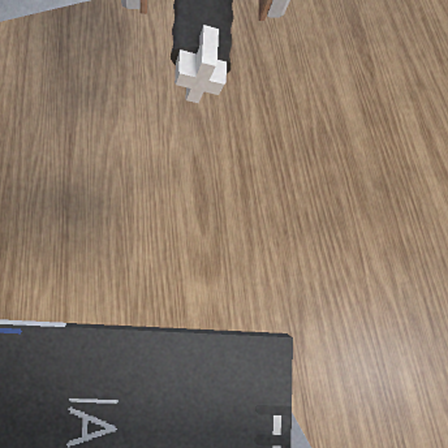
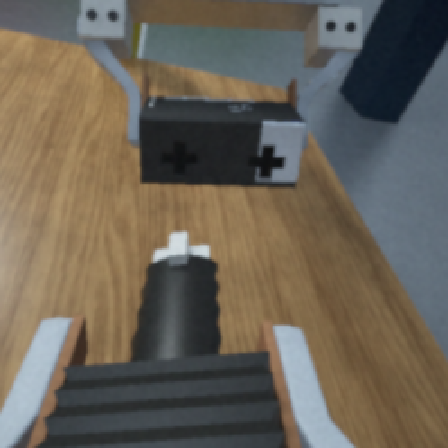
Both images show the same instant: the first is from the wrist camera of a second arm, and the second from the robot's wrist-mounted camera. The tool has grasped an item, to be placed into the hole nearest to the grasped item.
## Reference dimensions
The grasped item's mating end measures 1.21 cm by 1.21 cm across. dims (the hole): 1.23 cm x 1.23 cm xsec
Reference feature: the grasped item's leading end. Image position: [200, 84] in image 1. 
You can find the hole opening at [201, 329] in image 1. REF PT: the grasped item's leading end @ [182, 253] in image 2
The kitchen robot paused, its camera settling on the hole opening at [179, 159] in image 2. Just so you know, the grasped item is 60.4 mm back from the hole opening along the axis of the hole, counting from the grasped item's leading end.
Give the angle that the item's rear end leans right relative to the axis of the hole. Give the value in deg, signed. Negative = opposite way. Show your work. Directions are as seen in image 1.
Tip at [200, 84]
20 mm back along its center line: [204, 9]
If it were straight, that would be at [203, 9]
The difference has a component of 1.0 px right
At about 4.04 px/mm, that's 1.0 / 4.04 = 0.2 mm
Its rear end leans asin(0.2 / 20) = 1° that way, so its tip points left
Final answer: +1
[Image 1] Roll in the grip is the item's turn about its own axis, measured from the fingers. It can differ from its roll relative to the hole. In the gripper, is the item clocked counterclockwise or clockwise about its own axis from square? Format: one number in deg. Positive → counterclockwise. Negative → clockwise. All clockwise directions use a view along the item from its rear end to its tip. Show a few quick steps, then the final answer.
Across its tip, its midline runs from [177, 79] to [221, 89]
Square in the fingers, that would run from [176, 82] to [222, 86]
So it's rolled about 11° counterclockwise
Final answer: +11
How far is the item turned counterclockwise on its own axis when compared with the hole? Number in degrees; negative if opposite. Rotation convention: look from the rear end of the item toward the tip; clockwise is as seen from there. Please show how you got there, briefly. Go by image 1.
Across its tip, its midline runs from [177, 79] to [221, 89]
Matched to the hole, that would run from [177, 82] to [222, 86]
So it's rolled about 9° counterclockwise
Final answer: +9
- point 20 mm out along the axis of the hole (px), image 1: [204, 247]
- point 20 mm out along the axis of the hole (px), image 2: [177, 183]
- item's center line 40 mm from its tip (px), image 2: [169, 420]
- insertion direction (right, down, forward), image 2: [-0.02, -0.47, 0.88]
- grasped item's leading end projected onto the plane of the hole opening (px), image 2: [188, 155]
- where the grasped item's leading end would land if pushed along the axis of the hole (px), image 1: [190, 328]
